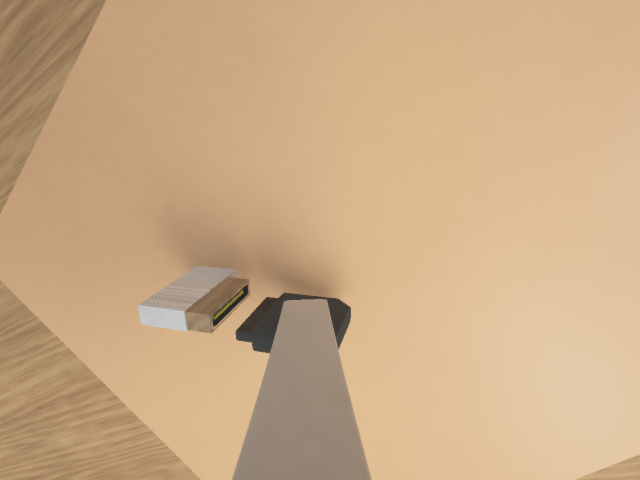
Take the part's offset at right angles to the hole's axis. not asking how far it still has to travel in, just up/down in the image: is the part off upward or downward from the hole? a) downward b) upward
a
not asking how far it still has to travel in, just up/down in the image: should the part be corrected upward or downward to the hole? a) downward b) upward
b
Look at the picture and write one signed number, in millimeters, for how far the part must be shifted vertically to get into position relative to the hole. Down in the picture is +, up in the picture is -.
-4.0 mm
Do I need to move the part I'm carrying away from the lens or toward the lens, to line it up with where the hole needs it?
I need to move it toward the lens.
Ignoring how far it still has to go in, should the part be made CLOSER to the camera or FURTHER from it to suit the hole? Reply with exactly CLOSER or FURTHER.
CLOSER
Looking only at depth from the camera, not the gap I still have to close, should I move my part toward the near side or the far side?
Toward the near side.
